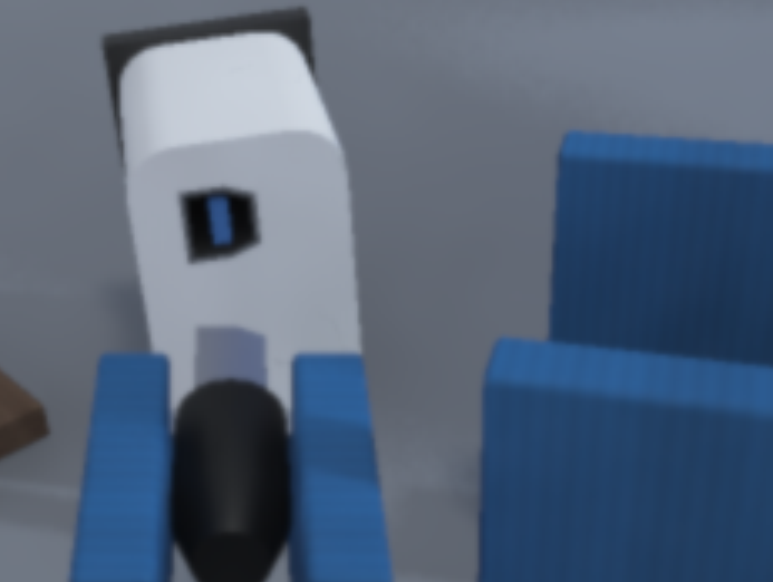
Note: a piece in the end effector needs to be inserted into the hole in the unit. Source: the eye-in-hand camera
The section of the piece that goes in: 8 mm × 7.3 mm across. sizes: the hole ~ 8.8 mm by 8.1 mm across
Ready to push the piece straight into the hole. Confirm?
Not yet. Swing the piece's tail end 6° to the right and 3° toward the viewer, pivoting on its leading end. Twist it 6° anticlockwise, as seen from its tail end. Shift the piece 2 mm to the right. Then guide it straight in.
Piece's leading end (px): [230, 355]
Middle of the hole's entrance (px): [220, 223]
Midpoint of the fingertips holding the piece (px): [230, 446]
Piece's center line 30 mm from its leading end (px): [230, 560]
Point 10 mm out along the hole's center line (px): [228, 262]
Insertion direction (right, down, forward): [-0.10, -0.50, 0.86]
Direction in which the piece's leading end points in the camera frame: [0.00, -0.56, 0.83]
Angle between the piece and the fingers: 0°
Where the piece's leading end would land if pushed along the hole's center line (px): [207, 229]
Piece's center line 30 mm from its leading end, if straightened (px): [264, 543]
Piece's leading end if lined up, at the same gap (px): [246, 348]
